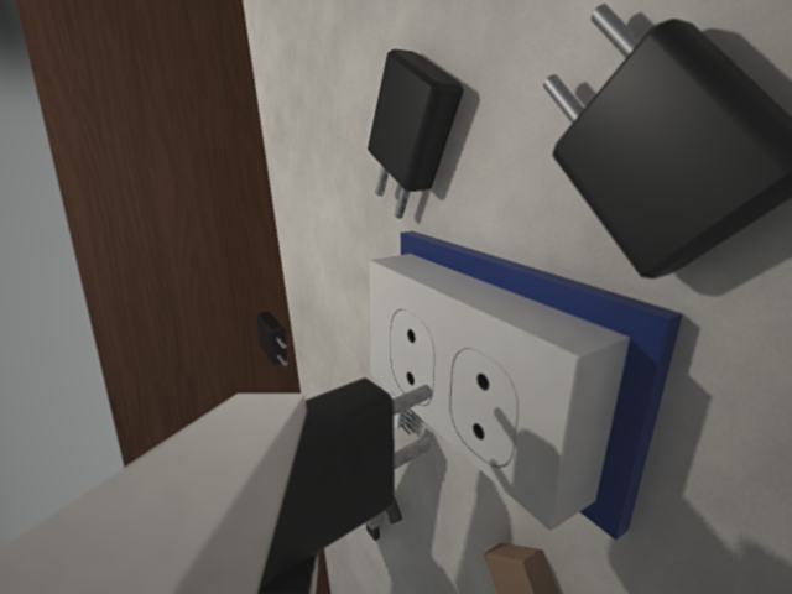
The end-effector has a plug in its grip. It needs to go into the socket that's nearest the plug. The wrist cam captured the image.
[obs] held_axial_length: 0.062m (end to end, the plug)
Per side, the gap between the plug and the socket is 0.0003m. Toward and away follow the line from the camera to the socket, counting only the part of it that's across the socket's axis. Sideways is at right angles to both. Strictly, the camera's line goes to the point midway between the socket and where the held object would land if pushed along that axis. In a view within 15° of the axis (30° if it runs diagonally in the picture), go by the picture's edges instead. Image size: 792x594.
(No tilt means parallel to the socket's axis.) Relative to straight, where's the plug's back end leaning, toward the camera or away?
It's leaning toward the camera.
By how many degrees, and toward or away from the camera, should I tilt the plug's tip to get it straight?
4 degrees, toward the camera.
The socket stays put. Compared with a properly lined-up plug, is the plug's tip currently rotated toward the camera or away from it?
The tip is rotated 4° away from the camera.
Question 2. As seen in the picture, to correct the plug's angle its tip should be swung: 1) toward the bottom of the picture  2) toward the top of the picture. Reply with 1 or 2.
1
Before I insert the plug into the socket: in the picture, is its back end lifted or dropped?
Dropped
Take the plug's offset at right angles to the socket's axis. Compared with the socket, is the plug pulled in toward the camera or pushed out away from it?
Pushed out
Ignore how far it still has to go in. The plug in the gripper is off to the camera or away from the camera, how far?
Away from the camera, 2.8 mm.
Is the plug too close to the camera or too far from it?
Too far
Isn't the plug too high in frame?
Yes
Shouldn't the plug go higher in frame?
No
